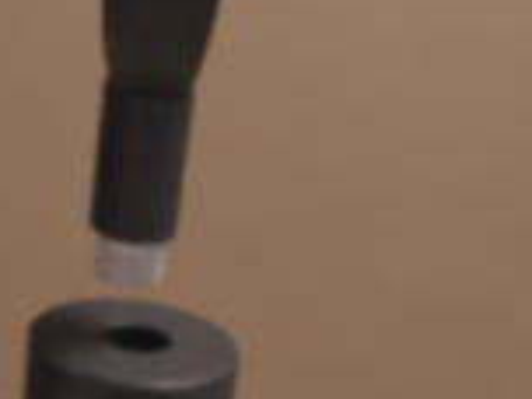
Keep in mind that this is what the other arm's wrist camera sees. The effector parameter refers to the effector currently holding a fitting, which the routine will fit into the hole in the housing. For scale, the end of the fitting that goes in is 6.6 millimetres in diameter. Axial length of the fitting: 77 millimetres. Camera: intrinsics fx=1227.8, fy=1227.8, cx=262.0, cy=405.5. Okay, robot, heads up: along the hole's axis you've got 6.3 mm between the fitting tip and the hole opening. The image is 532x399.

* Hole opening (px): (135, 337)
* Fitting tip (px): (127, 276)
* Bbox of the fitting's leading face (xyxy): [93, 264, 160, 288]
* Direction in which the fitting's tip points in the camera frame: [-0.16, 0.89, 0.43]
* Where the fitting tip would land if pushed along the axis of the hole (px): (120, 334)
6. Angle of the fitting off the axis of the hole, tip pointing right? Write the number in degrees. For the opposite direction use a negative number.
0
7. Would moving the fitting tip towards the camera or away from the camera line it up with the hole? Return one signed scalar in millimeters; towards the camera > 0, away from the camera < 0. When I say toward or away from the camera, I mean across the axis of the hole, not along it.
0.1
